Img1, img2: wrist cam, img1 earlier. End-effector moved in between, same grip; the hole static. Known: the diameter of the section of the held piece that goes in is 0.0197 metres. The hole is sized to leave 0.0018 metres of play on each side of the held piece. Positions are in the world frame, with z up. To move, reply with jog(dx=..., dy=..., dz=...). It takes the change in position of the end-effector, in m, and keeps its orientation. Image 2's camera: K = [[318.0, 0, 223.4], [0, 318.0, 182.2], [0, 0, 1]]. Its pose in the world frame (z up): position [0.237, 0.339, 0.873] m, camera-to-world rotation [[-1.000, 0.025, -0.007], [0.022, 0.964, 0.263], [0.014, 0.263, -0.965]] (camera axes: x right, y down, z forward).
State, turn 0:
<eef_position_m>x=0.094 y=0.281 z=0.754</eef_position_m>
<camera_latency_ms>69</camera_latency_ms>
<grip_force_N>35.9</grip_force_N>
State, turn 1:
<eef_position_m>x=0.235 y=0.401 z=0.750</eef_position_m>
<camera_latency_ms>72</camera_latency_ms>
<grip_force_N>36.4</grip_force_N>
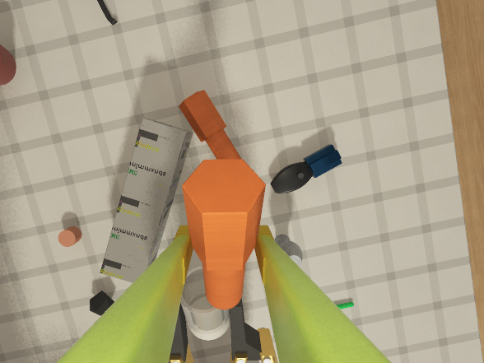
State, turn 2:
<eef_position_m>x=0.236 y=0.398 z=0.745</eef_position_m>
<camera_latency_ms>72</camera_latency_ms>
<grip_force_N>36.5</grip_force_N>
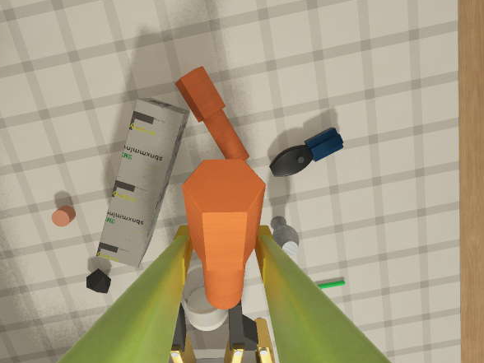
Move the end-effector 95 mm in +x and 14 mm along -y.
jog(dx=0.095, dy=-0.014, dz=0.000)
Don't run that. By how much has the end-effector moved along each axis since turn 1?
x=0.001 y=-0.003 z=-0.005
